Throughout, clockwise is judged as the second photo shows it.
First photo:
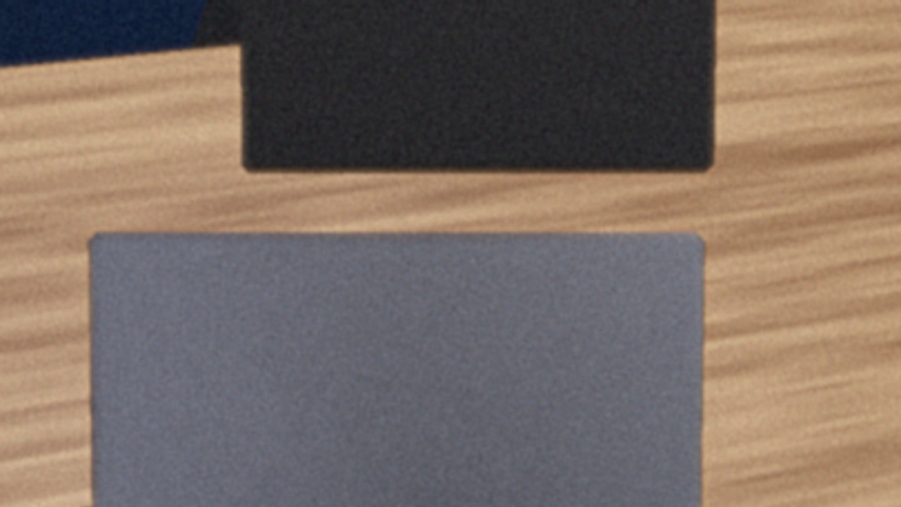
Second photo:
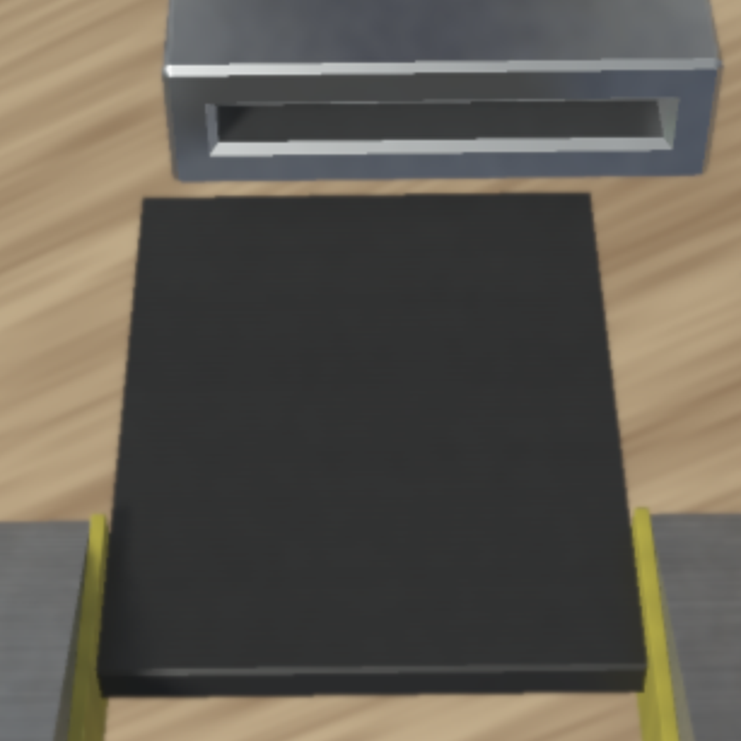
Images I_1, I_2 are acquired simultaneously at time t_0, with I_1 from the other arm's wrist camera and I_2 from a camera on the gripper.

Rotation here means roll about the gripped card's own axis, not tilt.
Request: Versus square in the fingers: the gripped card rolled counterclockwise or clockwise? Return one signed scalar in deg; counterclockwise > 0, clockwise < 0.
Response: 0
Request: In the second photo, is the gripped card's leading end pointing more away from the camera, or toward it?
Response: away
